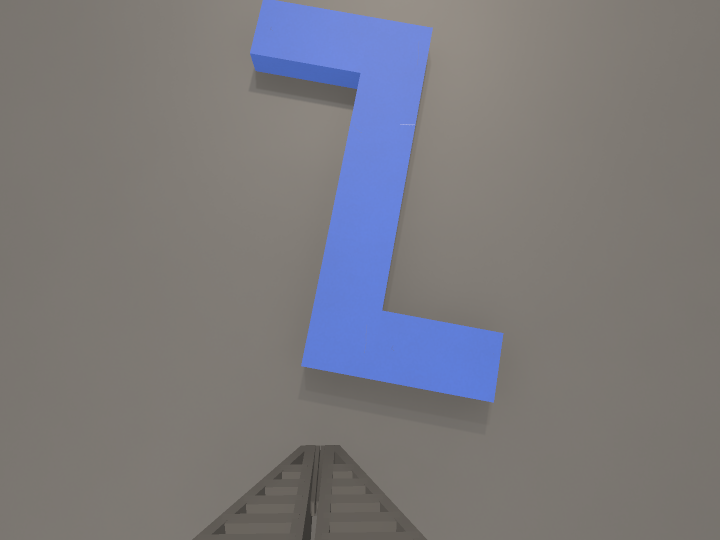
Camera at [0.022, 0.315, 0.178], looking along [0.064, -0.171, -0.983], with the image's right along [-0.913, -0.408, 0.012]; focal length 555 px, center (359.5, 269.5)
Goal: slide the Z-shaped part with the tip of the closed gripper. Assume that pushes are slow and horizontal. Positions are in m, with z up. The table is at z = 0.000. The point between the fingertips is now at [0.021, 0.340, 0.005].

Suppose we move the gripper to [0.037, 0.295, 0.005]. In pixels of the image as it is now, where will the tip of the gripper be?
[337, 291]

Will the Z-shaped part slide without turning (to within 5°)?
Yes

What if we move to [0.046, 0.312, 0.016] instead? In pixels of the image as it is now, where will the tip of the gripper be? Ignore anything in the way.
[282, 328]

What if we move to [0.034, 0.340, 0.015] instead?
[277, 437]
